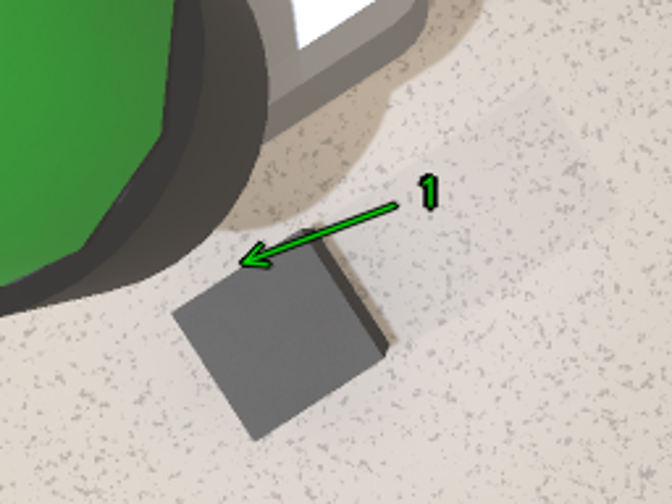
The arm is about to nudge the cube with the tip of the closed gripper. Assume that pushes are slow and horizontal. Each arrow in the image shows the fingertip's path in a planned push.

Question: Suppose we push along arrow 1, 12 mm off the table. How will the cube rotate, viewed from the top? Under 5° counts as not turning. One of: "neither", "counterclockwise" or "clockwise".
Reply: counterclockwise

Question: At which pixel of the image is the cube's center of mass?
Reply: (285, 329)

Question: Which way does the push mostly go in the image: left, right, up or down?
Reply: left

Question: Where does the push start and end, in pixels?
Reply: From (394, 205) to (244, 262)
